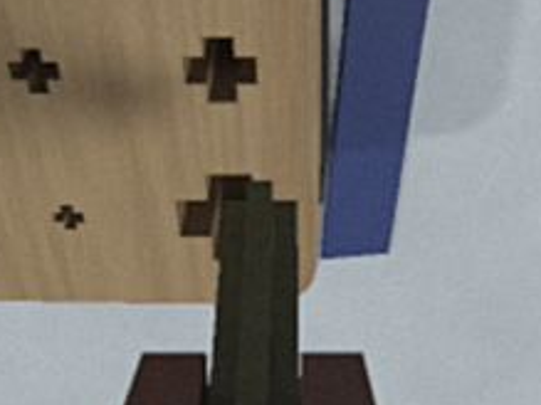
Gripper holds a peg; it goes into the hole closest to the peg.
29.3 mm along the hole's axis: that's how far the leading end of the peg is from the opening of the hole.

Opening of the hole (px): (219, 71)
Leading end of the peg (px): (261, 209)
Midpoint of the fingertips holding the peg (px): (254, 387)
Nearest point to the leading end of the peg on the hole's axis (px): (199, 182)
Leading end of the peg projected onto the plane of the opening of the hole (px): (273, 97)
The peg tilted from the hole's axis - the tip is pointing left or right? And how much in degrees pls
3° left
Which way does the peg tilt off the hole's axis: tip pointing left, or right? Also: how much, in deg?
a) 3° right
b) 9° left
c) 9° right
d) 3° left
d
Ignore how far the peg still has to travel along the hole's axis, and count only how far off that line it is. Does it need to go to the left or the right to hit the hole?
left
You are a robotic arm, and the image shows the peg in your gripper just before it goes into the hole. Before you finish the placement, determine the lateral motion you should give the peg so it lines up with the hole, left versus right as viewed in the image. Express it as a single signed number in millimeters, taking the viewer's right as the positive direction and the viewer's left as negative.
-9 mm
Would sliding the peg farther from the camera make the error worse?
Yes
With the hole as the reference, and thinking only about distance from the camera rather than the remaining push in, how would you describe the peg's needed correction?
Closer to the camera
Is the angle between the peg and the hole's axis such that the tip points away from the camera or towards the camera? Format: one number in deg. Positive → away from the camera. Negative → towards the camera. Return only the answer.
0
